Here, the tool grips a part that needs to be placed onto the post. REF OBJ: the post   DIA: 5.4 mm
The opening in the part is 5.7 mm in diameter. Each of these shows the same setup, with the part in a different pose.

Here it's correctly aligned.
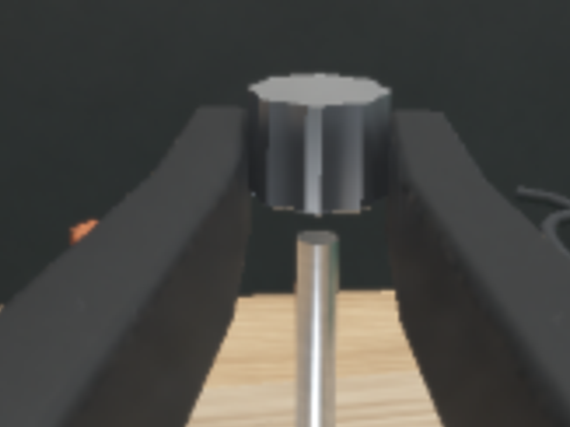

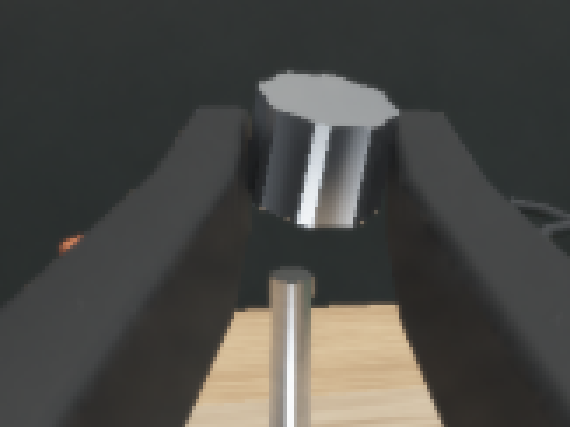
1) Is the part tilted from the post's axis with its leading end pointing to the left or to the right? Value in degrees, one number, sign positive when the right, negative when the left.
-9
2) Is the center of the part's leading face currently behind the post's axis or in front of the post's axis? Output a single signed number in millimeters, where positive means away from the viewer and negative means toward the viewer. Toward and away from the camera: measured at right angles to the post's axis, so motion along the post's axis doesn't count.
3
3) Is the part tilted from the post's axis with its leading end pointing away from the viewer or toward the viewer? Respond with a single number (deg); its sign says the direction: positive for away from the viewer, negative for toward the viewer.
8

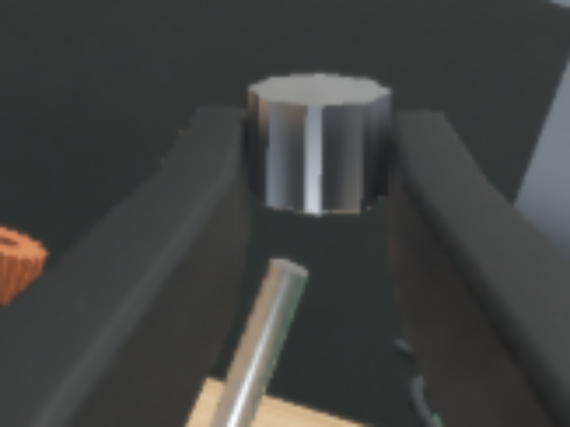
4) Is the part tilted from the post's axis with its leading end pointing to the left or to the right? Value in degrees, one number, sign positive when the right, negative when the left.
19
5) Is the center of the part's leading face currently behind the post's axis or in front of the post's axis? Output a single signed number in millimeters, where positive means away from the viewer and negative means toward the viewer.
-3
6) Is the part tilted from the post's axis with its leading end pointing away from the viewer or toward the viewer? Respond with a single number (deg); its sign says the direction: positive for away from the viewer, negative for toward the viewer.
8

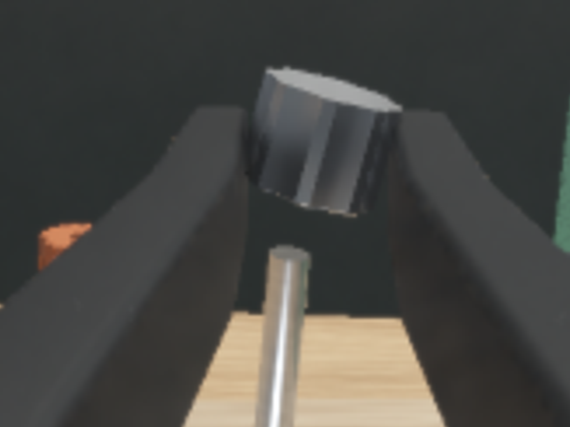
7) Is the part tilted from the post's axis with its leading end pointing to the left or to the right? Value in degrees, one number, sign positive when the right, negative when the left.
-10
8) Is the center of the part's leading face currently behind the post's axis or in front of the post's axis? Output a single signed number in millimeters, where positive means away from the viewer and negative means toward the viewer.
-2
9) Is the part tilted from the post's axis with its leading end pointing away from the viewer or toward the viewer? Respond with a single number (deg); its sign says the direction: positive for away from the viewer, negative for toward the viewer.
-3

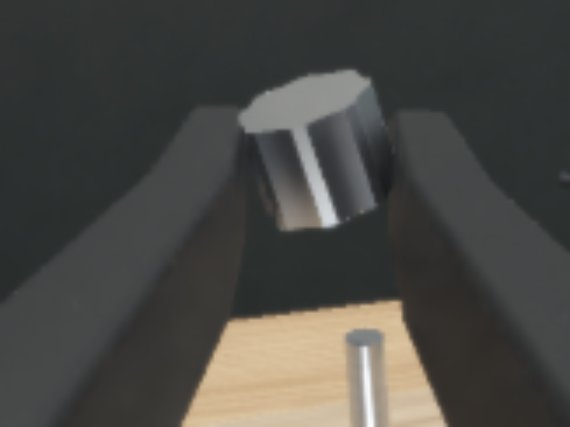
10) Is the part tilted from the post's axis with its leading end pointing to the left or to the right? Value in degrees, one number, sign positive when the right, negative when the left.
13
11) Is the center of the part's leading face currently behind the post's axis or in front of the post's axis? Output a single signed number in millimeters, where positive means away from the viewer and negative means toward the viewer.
-2
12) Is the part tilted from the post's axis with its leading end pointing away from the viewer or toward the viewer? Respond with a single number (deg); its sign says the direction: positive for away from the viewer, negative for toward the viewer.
5

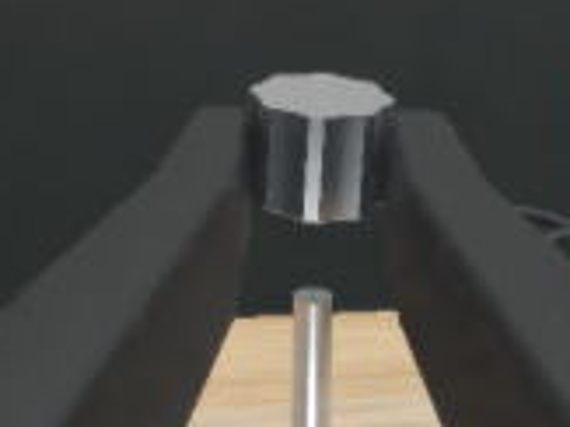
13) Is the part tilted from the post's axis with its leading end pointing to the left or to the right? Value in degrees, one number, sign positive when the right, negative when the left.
-3
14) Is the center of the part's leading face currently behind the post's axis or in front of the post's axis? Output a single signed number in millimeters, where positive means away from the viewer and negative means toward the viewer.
-5
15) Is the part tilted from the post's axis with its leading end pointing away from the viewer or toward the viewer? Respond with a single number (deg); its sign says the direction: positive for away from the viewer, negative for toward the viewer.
5

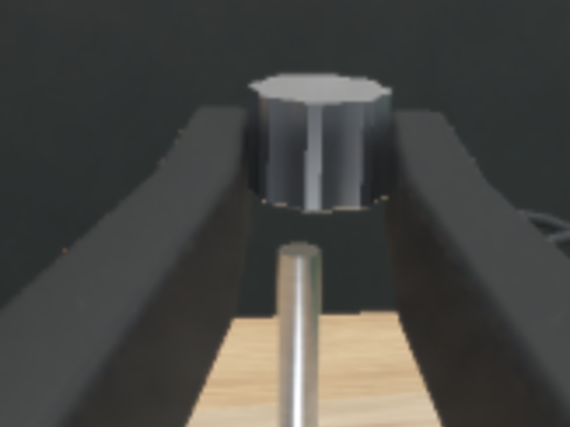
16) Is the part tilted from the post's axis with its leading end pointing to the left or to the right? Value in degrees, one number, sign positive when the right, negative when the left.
-1
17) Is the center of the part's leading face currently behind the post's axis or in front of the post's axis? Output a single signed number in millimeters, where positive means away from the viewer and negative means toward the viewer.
2
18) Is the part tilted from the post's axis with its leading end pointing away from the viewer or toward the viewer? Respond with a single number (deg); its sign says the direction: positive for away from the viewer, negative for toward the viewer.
0
